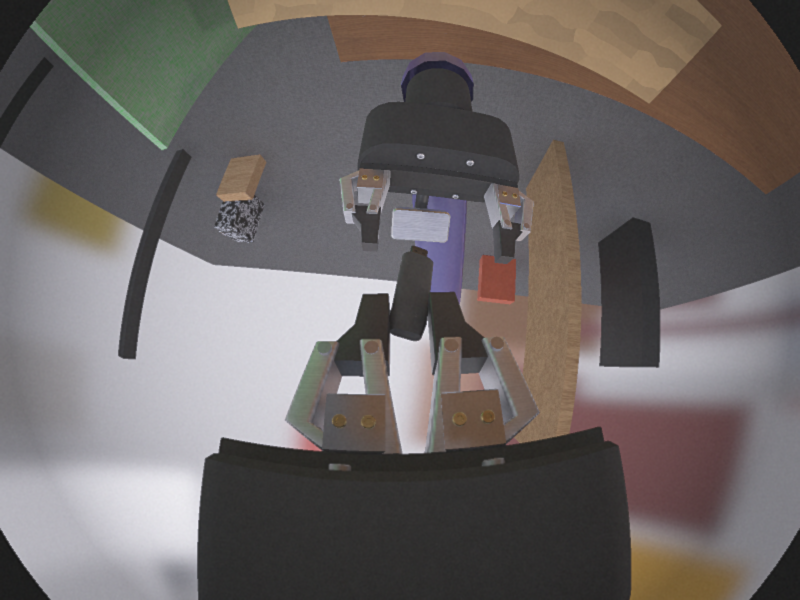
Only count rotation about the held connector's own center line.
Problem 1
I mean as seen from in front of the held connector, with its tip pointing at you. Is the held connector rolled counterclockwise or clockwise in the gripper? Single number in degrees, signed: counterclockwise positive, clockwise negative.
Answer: 19

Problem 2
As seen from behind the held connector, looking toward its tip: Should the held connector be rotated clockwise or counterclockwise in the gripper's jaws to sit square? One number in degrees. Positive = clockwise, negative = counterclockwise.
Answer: -19
